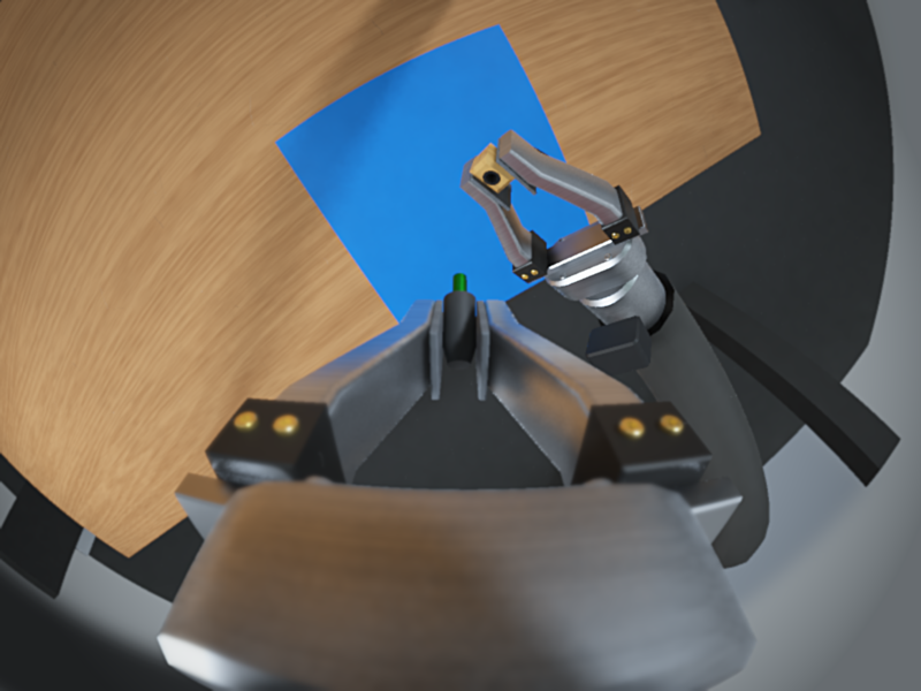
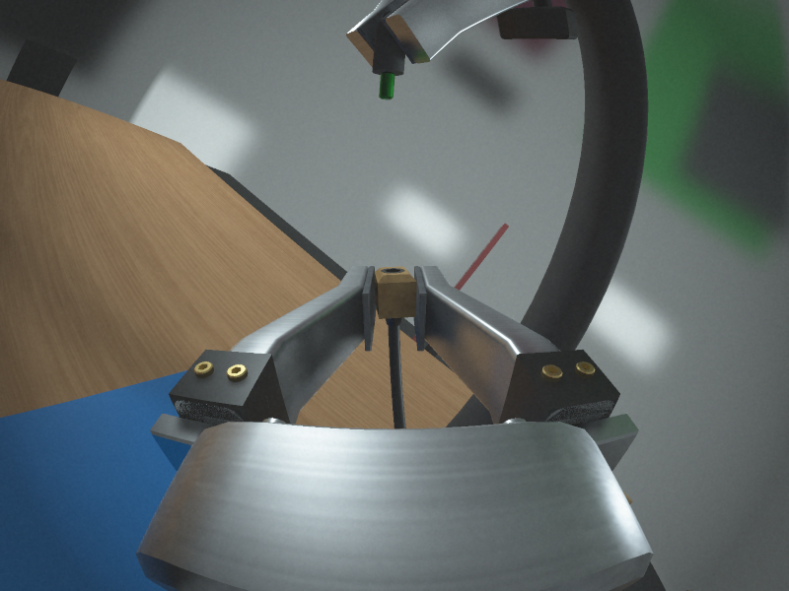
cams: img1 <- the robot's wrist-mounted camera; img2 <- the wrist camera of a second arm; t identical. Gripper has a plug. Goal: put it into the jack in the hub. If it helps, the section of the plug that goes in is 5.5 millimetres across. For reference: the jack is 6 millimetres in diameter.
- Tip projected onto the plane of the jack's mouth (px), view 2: [388, 270]
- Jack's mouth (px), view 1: [491, 178]
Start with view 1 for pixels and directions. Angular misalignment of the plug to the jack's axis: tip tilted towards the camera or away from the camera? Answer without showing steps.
Towards
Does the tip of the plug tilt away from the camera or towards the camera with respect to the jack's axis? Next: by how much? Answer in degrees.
2° towards
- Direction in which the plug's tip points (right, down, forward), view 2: [-0.07, 0.88, 0.47]
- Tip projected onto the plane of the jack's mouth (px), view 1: [488, 178]
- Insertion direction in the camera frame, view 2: [0.01, 0.96, 0.29]
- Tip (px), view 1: [459, 275]
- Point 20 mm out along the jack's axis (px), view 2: [392, 218]
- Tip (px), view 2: [385, 99]
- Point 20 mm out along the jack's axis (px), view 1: [485, 200]
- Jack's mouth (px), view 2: [392, 270]
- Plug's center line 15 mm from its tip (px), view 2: [388, 63]
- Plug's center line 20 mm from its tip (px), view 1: [459, 321]
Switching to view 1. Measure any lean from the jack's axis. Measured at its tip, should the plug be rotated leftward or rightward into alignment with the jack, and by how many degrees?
Rightward, 12°
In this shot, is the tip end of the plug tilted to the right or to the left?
It's tilted to the left.
